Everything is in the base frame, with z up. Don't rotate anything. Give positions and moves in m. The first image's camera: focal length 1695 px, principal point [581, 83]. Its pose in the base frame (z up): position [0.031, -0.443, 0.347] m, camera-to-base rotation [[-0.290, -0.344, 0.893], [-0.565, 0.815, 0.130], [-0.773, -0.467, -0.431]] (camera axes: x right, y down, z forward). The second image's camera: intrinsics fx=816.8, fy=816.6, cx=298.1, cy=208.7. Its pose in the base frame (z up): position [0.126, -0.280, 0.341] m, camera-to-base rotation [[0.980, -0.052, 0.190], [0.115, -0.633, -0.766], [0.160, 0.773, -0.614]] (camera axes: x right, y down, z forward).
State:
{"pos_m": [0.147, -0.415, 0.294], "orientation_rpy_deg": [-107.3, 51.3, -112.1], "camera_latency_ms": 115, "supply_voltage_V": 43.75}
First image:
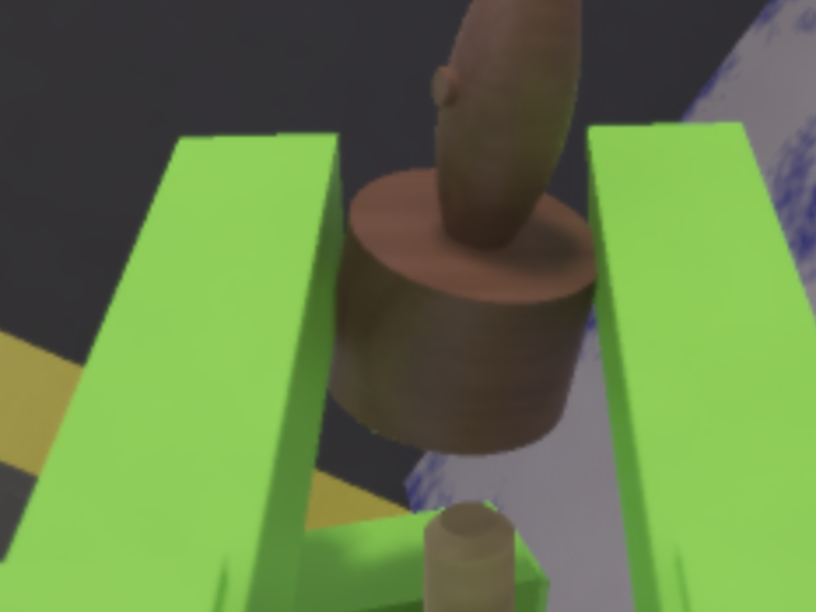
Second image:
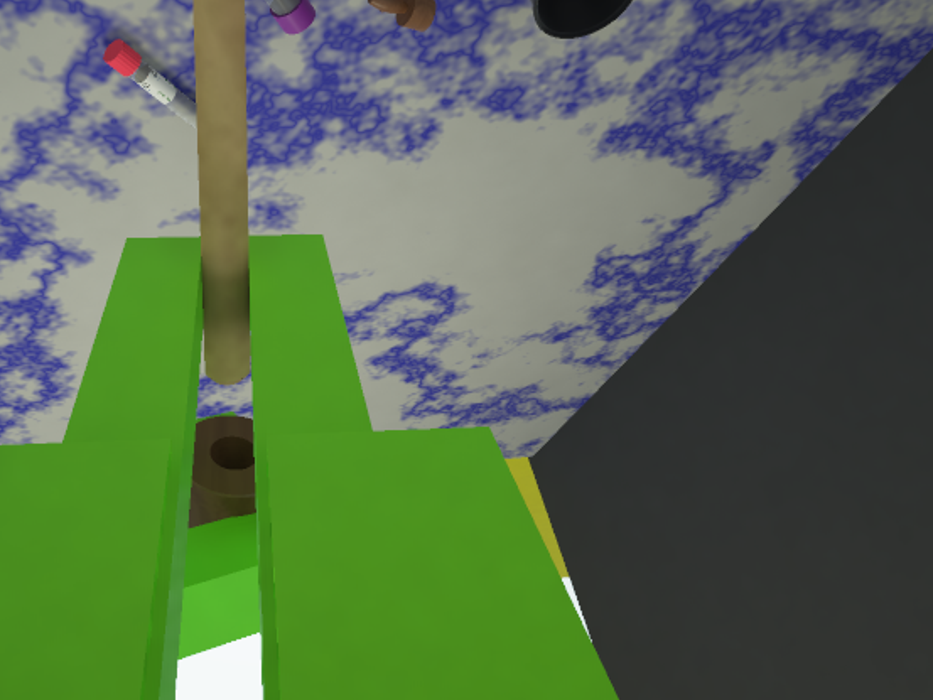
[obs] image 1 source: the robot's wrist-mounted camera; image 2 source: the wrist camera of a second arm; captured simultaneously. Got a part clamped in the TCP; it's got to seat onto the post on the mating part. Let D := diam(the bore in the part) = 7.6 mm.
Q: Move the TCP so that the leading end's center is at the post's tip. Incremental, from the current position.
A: [0.000, 0.009, -0.008]

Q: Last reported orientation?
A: [-107.3, 51.3, -112.1]
